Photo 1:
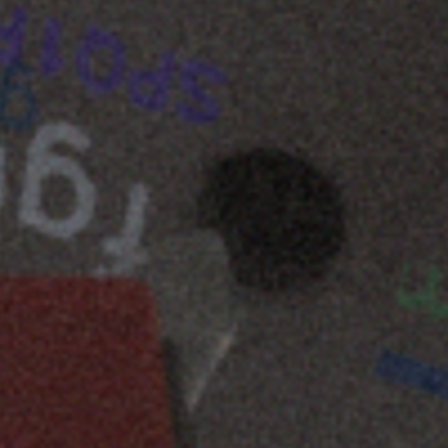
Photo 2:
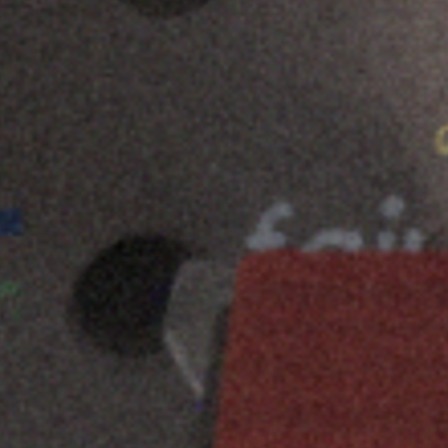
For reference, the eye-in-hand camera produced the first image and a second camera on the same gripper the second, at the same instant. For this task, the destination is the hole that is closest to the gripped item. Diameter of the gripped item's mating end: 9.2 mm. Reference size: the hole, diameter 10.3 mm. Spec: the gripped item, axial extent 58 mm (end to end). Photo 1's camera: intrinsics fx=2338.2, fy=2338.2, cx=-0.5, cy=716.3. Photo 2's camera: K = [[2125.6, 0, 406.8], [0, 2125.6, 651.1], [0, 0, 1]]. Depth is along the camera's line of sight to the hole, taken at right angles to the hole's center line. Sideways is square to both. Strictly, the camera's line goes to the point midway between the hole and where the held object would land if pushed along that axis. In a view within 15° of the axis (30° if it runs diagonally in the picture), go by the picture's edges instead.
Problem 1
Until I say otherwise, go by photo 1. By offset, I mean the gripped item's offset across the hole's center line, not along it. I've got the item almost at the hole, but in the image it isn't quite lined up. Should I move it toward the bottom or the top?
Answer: top
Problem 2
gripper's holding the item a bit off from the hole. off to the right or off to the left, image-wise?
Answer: to the left
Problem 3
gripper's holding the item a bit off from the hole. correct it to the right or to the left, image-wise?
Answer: to the right
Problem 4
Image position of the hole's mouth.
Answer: x=264, y=228
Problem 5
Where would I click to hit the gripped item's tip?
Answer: x=208, y=245
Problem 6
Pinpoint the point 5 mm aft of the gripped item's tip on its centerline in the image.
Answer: x=185, y=280
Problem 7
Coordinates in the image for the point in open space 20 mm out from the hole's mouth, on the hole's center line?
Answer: x=171, y=368
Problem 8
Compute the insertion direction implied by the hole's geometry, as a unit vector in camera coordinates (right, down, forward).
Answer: [0.36, -0.57, 0.73]
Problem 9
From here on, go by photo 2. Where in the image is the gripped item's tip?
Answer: x=192, y=273
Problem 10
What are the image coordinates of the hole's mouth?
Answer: x=145, y=303
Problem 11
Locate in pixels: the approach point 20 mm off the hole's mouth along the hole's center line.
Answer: x=226, y=437
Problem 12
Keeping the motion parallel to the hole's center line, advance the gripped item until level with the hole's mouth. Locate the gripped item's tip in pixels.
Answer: x=191, y=272
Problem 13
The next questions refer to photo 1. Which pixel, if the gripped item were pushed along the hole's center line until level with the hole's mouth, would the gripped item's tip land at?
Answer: x=209, y=244
